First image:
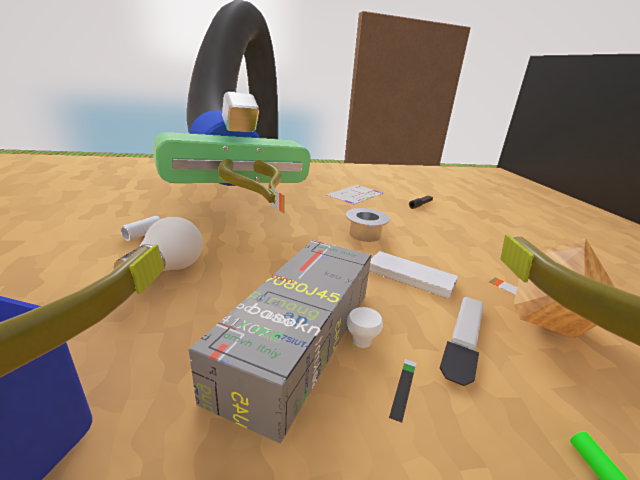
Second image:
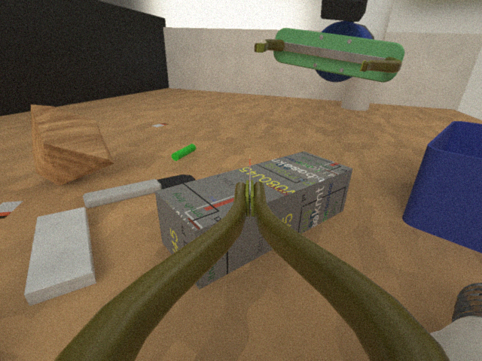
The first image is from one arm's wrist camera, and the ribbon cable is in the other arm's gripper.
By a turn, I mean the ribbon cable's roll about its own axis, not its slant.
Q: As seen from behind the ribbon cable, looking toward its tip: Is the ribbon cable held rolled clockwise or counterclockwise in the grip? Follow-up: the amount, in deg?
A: Clockwise, 2°

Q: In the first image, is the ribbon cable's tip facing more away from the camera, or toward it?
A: Toward

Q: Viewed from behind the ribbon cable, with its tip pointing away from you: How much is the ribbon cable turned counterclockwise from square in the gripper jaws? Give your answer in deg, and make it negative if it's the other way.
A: -2
